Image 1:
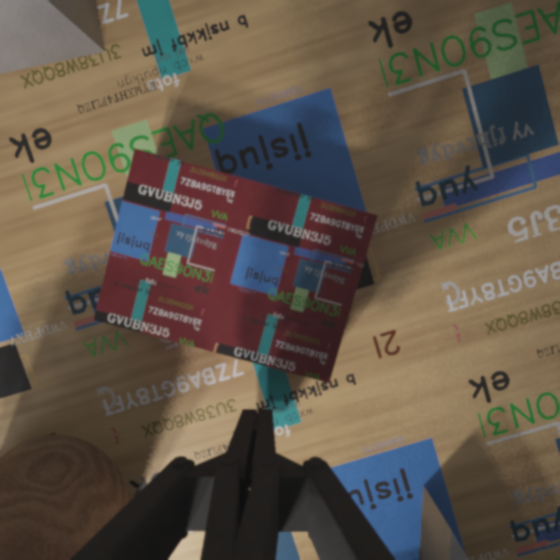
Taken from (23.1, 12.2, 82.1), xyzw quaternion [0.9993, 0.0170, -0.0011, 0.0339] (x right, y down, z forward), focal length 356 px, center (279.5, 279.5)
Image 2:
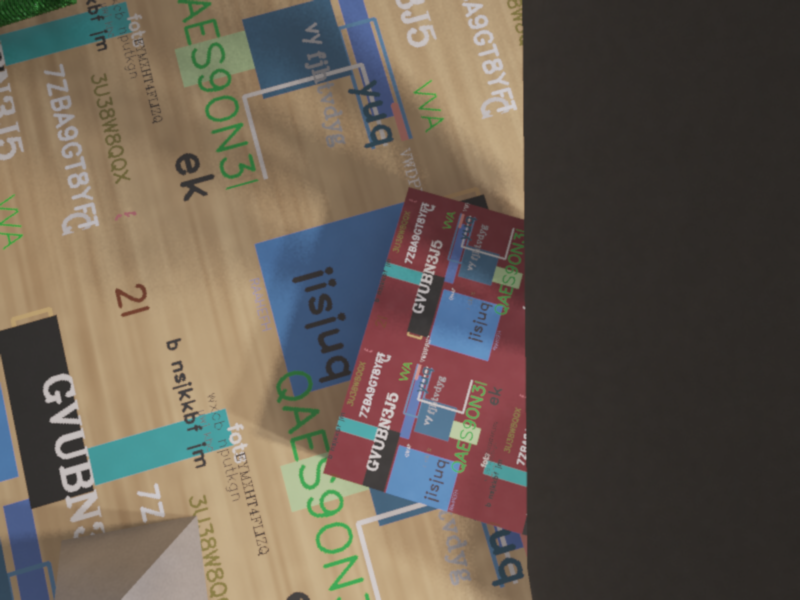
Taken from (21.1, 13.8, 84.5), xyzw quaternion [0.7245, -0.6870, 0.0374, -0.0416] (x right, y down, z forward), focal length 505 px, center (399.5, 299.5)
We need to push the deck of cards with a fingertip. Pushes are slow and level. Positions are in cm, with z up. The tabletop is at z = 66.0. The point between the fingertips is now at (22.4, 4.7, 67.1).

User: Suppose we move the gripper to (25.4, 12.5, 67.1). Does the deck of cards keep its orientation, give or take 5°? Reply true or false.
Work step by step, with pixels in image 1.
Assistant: The push goes from (257, 428) to (335, 250).
In image 1, it goes mostly up.
The center of mass is at (237, 267).
The push's line passes right of the center of mass.
Pushing up, right of the center of mass, turns it counterclockwise.
Answer: false

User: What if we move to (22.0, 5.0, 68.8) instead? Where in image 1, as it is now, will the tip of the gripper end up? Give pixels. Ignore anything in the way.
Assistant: (246, 441)

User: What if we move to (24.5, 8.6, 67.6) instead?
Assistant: (311, 343)
